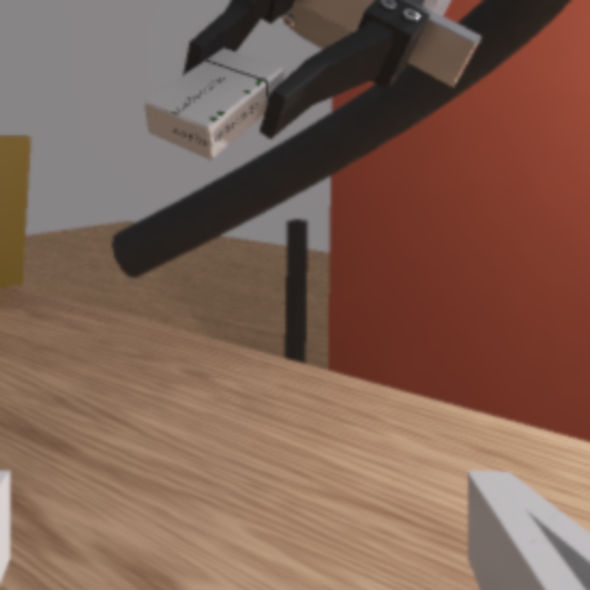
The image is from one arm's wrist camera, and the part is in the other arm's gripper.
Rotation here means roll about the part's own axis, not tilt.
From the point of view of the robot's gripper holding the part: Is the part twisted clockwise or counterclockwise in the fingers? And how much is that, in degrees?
18° clockwise
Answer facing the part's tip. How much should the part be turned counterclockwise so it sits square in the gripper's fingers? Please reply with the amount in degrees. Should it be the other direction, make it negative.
-18
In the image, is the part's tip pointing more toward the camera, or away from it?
Toward
